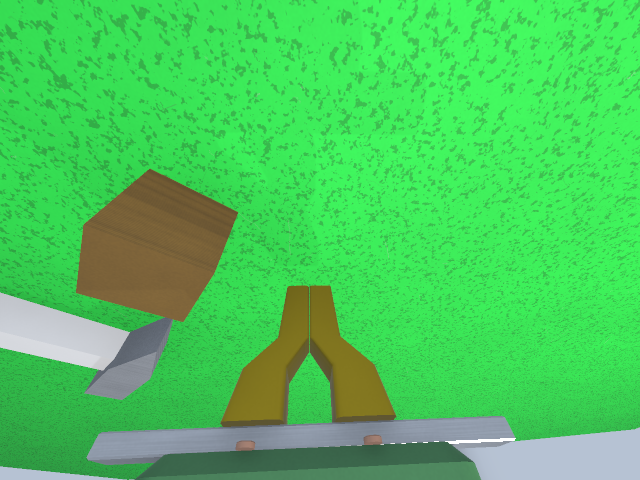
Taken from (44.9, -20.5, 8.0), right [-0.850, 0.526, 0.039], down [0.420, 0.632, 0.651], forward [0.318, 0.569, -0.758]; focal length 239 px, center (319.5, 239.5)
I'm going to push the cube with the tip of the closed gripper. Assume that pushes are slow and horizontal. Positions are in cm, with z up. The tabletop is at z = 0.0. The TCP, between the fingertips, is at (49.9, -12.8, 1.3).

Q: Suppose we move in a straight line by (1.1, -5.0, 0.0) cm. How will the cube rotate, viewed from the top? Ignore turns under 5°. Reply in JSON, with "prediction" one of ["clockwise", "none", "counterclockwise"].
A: {"prediction": "counterclockwise"}

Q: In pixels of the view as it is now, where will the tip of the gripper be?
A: (208, 238)

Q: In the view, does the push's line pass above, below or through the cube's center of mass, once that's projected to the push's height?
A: Above it

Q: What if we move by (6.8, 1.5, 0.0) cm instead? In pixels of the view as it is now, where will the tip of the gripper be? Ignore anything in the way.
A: (226, 348)

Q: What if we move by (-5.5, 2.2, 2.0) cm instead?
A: (460, 319)
